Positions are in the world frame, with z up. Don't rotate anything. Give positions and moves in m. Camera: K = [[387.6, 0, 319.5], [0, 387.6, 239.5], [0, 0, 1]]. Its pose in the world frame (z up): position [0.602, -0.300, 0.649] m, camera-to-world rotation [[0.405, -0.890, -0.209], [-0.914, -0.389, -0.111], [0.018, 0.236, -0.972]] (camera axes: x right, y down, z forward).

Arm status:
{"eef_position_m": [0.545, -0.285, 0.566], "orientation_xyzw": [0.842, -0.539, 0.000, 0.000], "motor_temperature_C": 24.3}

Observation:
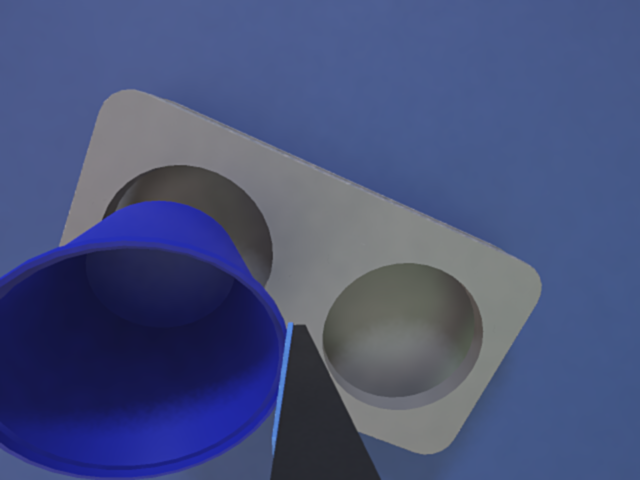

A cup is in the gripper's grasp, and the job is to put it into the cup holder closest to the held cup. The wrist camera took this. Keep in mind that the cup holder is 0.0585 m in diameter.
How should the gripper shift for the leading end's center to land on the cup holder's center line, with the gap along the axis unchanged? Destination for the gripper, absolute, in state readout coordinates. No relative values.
[0.549, -0.288, 0.566]

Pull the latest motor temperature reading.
24.3 C
